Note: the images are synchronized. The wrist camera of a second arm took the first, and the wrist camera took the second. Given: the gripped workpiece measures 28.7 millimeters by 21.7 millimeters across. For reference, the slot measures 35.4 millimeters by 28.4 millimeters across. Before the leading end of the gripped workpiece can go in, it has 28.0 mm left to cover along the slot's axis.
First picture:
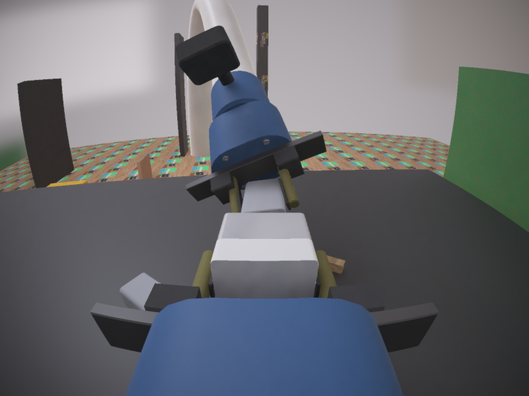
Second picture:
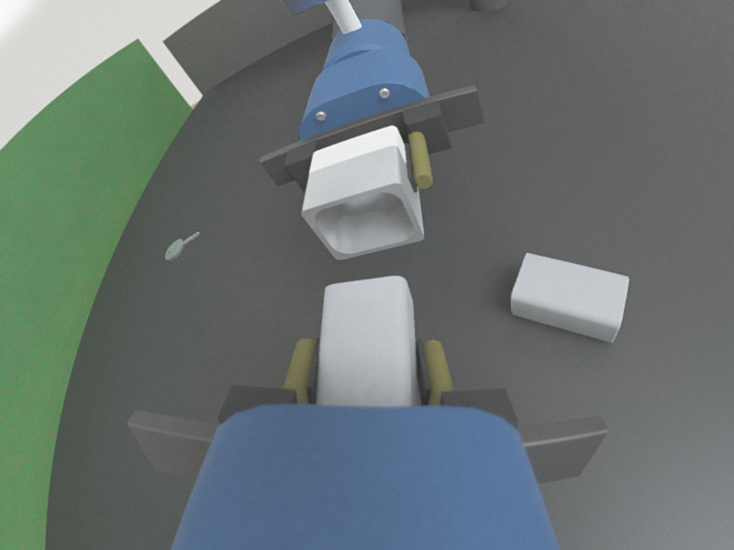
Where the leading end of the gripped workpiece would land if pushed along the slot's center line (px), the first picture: [264, 251]
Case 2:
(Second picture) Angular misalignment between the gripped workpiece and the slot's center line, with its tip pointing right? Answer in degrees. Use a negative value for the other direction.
0
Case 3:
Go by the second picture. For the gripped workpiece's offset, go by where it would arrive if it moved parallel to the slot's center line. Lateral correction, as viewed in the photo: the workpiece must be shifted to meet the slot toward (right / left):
Left
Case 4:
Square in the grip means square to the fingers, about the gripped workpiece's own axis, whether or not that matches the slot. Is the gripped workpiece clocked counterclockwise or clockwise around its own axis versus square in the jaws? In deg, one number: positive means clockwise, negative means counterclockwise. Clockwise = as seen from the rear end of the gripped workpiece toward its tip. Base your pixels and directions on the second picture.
-15
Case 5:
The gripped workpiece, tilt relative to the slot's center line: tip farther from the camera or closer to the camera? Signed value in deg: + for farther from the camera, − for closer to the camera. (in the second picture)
0
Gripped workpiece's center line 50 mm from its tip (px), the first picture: [264, 194]
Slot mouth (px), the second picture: [364, 225]
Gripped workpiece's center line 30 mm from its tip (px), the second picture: [369, 375]
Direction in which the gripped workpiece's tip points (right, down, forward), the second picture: [0.02, -0.82, 0.57]
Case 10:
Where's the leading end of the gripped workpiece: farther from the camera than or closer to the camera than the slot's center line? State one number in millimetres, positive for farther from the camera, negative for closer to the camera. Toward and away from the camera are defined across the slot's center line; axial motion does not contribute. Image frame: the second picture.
+6.2
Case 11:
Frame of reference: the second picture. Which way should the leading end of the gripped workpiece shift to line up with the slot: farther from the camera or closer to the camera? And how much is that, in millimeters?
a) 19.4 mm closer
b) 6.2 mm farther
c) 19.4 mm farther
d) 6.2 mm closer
d
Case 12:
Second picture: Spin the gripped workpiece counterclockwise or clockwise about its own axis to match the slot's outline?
Counterclockwise
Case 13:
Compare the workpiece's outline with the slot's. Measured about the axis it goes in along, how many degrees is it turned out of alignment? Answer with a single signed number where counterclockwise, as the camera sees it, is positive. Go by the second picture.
-7 degrees
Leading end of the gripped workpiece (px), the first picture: [264, 225]
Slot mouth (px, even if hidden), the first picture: [264, 241]
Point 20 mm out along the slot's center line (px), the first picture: [264, 222]
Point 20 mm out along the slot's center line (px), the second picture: [363, 267]
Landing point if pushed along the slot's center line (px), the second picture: [370, 236]
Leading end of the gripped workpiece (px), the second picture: [370, 295]
